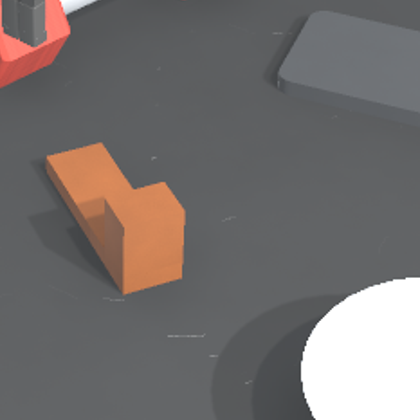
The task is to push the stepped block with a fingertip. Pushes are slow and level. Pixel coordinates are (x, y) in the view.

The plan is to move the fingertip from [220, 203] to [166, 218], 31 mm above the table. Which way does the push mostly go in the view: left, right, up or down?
left

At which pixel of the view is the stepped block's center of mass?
[125, 221]

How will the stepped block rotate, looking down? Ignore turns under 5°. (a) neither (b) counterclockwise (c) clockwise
c
